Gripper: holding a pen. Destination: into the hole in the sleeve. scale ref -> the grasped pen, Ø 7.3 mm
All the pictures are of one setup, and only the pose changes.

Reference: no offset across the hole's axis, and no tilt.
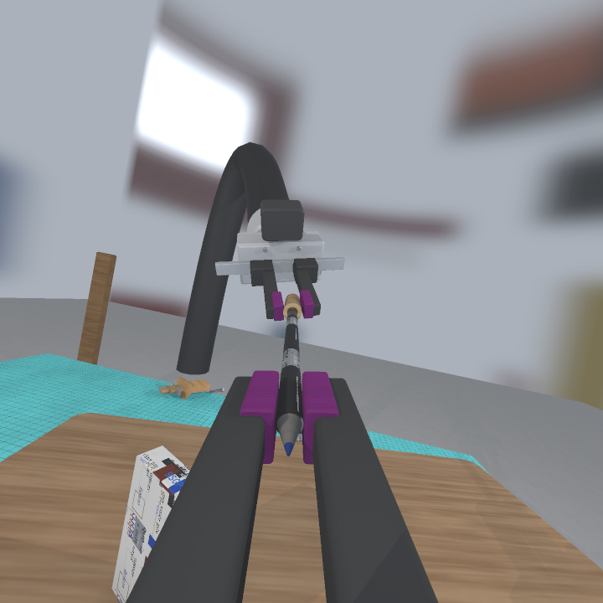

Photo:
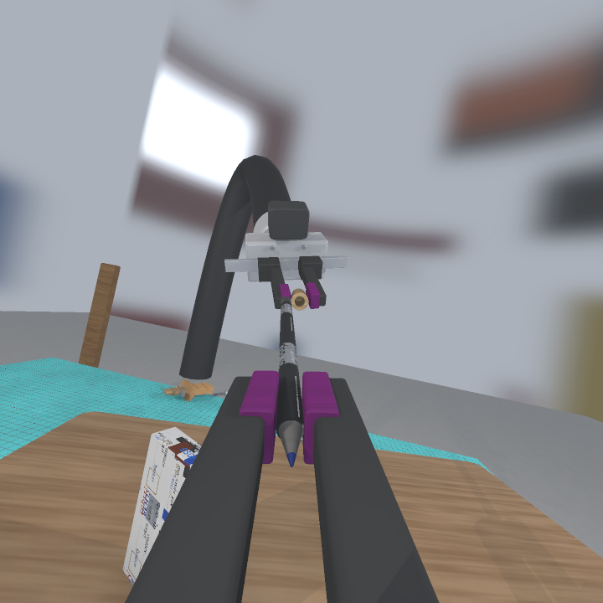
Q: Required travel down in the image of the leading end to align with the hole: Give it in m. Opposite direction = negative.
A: 0.003
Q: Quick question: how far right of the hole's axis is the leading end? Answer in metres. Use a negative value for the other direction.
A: -0.010
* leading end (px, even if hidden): (286, 300)
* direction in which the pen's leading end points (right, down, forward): [-0.07, -0.27, 0.96]

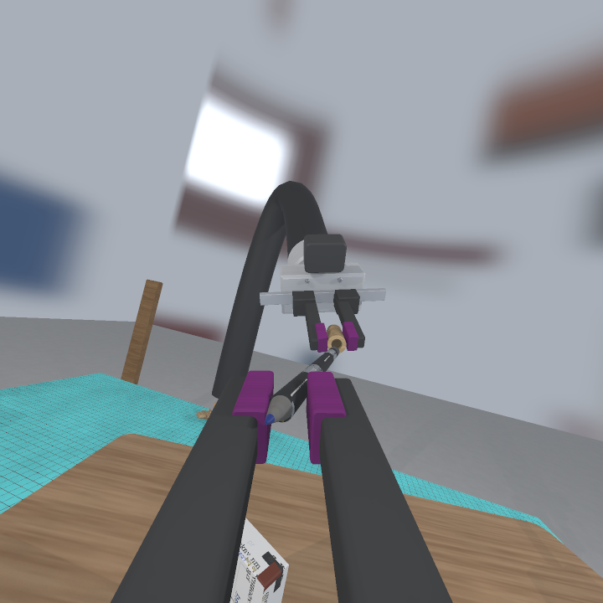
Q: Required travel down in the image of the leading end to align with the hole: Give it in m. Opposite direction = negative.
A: -0.002
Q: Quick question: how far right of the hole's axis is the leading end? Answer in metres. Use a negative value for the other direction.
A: -0.002
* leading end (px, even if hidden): (334, 351)
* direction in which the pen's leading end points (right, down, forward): [0.24, 0.07, 0.97]
